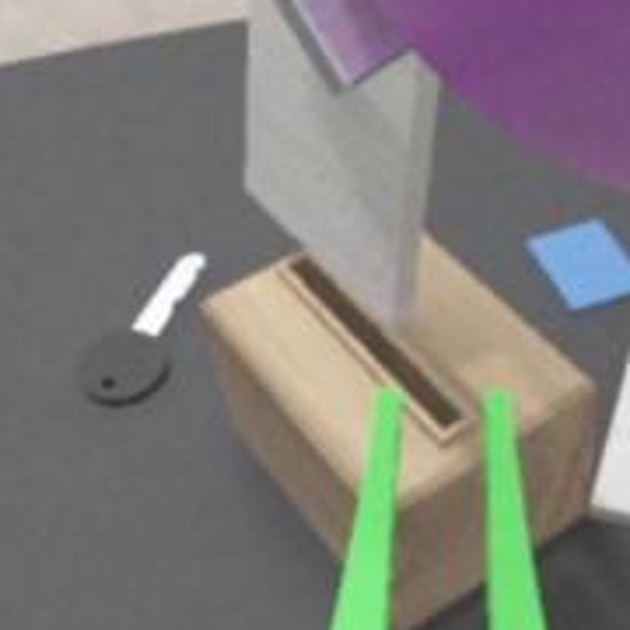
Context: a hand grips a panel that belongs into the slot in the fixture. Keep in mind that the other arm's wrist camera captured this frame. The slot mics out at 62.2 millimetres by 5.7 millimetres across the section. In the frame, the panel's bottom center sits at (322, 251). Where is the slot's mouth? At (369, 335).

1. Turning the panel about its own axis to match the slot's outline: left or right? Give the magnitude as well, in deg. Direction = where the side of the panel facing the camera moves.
0 degrees
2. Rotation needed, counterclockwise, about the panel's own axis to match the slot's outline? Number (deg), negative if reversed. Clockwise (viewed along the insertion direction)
0
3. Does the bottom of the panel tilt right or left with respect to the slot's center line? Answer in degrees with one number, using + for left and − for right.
10
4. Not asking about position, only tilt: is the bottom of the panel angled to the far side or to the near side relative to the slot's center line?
near side
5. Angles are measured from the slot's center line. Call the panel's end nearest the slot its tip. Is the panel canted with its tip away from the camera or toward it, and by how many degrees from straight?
Tip toward the camera, 7°
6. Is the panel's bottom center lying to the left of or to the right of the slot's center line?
left
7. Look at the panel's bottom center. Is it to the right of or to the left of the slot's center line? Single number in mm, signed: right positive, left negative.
-7.3
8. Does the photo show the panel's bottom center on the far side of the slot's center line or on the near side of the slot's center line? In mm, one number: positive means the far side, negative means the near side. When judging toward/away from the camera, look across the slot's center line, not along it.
15.5
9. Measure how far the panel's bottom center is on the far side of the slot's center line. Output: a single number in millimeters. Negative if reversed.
15.5
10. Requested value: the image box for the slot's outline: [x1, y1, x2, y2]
[286, 254, 465, 429]
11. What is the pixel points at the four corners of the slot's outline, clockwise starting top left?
(286, 265), (306, 254), (465, 416), (443, 429)
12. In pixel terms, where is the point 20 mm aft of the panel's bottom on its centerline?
(326, 171)
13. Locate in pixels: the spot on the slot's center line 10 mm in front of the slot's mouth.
(364, 302)
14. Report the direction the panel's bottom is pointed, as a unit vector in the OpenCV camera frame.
[-0.11, 0.79, 0.61]
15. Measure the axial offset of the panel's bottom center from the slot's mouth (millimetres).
12.3
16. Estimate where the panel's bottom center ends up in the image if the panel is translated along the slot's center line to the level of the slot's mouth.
(328, 291)
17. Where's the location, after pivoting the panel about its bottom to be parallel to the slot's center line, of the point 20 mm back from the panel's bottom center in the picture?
(310, 179)
